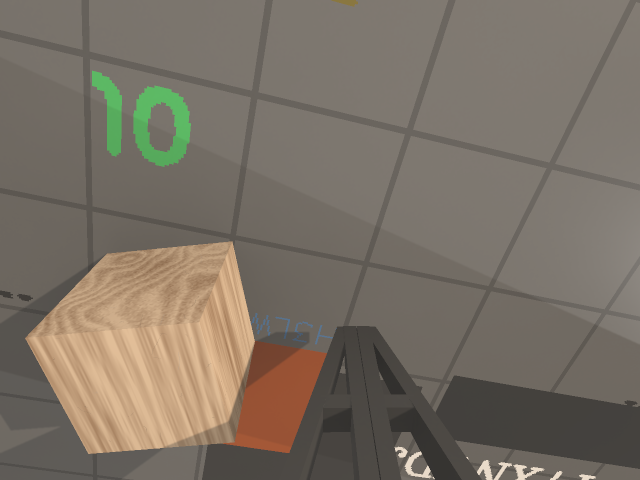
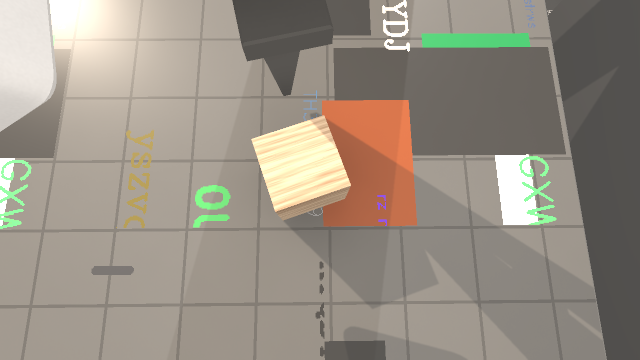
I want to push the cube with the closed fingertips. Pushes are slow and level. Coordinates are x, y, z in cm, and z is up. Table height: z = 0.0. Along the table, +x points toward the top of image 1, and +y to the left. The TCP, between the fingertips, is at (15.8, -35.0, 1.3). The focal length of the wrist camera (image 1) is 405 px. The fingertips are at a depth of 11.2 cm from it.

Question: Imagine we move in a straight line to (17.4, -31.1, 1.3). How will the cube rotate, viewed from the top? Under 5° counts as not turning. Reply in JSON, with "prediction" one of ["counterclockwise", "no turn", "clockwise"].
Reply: {"prediction": "counterclockwise"}

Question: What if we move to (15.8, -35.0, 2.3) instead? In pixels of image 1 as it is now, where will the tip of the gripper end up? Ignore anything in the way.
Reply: (359, 357)

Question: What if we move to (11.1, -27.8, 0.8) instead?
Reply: (135, 436)
